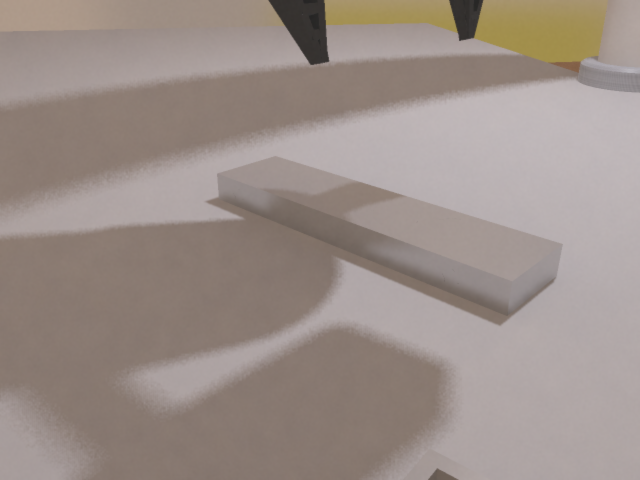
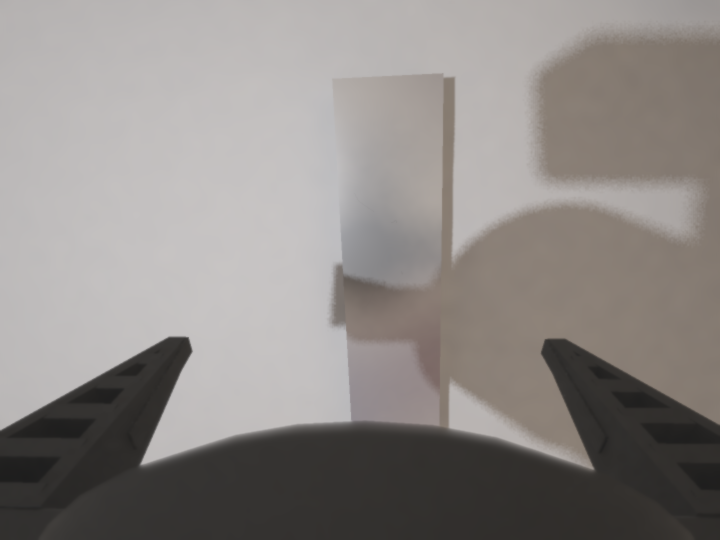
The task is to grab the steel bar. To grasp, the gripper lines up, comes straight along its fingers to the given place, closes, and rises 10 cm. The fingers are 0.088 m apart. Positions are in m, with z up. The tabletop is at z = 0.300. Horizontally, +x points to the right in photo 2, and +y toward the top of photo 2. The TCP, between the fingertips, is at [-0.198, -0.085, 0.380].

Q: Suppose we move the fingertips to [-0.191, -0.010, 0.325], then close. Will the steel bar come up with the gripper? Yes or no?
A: No

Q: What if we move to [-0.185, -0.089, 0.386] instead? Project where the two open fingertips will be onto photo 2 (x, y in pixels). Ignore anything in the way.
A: [237, 370] and [607, 372]

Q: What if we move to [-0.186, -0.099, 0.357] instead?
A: [265, 351] and [541, 353]
